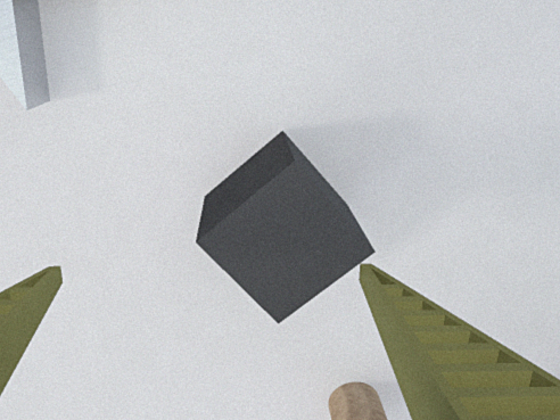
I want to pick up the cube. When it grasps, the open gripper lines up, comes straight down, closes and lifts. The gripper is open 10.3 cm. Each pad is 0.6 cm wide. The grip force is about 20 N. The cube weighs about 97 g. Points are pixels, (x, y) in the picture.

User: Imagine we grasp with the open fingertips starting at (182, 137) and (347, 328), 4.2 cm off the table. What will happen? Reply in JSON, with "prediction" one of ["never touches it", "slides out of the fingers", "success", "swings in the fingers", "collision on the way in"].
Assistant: {"prediction": "success"}
